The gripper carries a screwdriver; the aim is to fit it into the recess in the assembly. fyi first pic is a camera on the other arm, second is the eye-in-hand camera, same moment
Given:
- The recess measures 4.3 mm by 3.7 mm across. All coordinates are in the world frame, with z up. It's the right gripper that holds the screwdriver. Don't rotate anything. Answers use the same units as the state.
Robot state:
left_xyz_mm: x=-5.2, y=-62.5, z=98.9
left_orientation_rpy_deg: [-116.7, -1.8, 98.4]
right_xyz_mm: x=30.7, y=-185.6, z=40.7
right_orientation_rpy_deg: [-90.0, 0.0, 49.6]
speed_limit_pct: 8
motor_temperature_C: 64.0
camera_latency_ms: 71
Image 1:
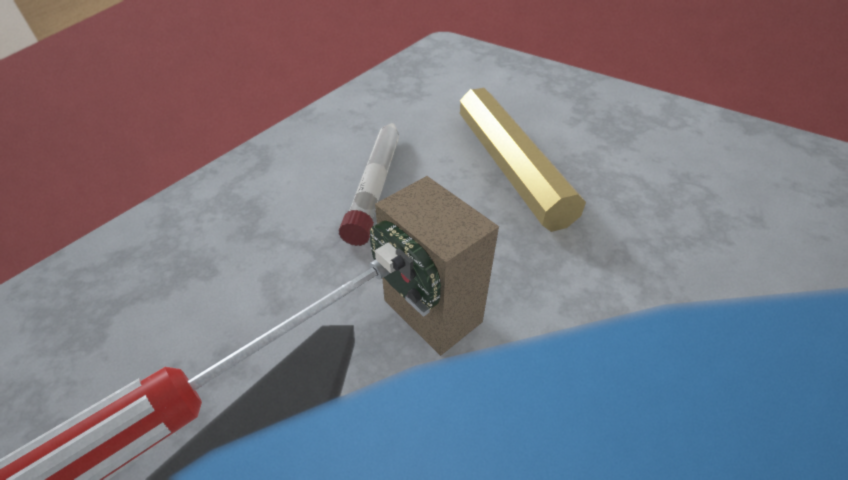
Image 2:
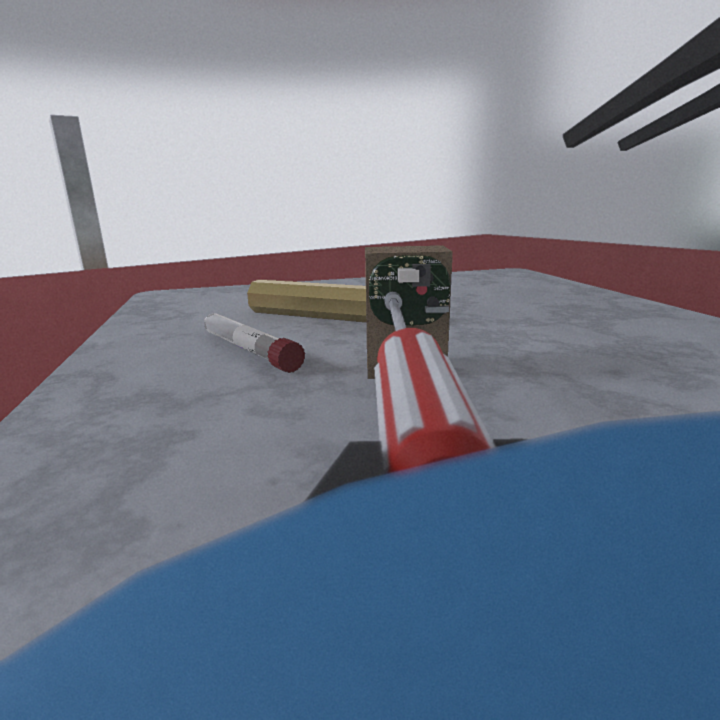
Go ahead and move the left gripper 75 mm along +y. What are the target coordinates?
x=-5.2, y=12.5, z=98.9
